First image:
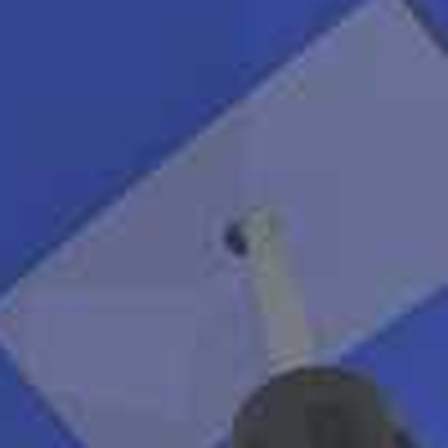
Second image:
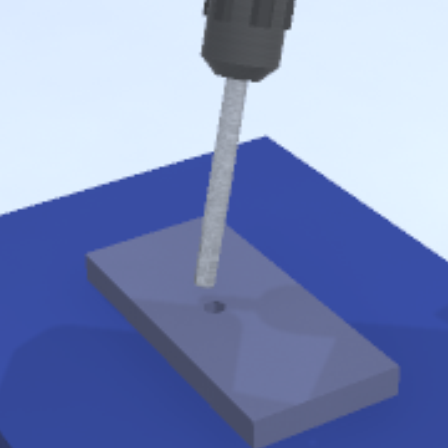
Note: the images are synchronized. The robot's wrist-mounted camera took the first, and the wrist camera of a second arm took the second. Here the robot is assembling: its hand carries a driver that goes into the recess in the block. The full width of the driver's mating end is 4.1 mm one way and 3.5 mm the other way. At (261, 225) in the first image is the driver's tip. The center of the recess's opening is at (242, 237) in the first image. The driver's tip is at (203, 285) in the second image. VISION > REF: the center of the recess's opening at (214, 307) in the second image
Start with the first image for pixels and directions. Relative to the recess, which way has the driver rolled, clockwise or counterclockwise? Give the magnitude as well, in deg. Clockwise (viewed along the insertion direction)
Unclear from this view: somewhere between 6° counterclockwise and 36° counterclockwise. A closer look or another angle would help.
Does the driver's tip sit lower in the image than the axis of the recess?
no
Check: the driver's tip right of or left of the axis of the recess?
right
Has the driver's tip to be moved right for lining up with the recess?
no
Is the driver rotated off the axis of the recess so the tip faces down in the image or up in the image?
up
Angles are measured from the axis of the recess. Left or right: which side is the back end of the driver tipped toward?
Right
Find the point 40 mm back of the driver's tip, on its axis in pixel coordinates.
(311, 426)
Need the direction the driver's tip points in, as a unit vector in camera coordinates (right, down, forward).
[-0.21, -0.48, 0.85]
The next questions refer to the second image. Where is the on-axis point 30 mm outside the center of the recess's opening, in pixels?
(208, 162)
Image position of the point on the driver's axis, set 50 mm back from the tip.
(247, 17)
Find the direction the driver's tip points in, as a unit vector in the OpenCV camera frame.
[-0.15, 0.98, 0.15]
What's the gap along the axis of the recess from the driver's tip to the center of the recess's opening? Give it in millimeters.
3 mm
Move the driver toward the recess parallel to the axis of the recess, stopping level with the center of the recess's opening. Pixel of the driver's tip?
(204, 297)
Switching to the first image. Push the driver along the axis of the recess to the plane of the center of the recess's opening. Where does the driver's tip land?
(268, 217)
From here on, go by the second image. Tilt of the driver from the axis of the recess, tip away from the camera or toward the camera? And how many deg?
toward, 18°
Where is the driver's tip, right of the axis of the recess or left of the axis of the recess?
left
